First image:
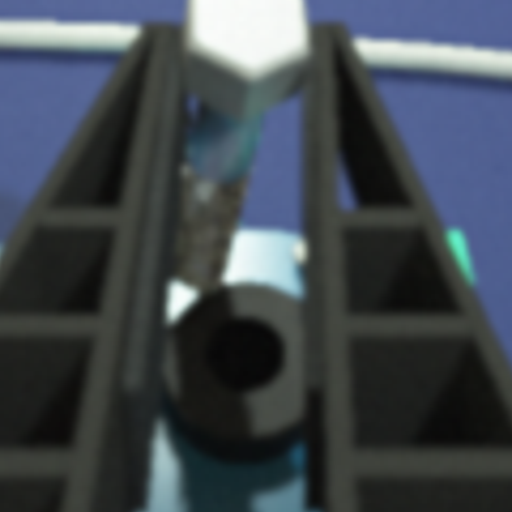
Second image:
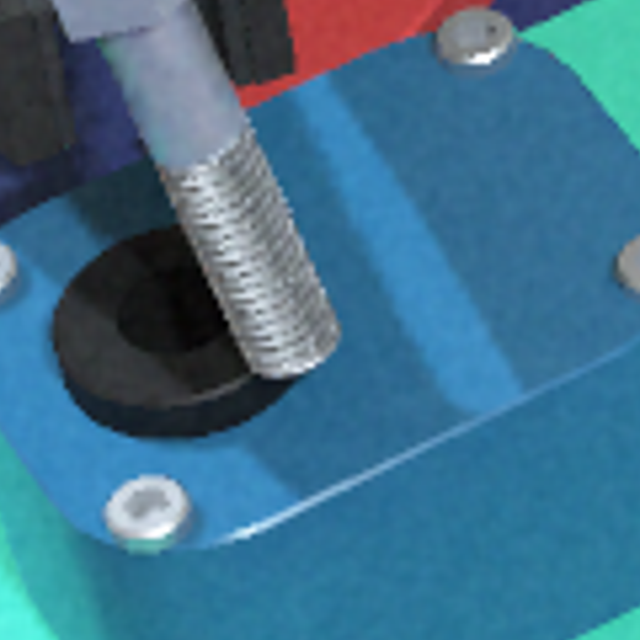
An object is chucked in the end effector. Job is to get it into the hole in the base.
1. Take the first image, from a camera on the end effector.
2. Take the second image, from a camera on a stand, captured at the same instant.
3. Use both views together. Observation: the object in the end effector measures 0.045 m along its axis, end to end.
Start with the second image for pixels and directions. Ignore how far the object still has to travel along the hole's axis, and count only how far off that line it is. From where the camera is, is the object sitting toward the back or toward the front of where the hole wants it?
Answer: front
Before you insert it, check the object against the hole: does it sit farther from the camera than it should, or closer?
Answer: Closer
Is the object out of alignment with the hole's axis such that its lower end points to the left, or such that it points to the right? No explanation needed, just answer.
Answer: right
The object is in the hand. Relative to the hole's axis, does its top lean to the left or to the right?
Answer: left
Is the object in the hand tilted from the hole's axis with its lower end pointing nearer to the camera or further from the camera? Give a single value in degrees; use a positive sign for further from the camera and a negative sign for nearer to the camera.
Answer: -8
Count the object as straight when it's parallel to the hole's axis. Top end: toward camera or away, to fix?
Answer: toward
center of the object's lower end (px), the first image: [198, 263]
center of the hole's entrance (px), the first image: [246, 352]
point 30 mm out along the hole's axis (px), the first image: [257, 155]
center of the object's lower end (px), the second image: [294, 345]
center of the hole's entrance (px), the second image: [177, 310]
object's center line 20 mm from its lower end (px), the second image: [206, 152]
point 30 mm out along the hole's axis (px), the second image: [97, 35]
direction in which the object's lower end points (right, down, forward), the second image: [0.22, 0.70, 0.68]
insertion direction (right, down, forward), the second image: [0.05, 0.65, 0.75]
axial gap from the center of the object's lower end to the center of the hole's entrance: 2 mm
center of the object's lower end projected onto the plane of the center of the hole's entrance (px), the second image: [298, 361]
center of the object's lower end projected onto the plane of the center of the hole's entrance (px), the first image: [198, 274]
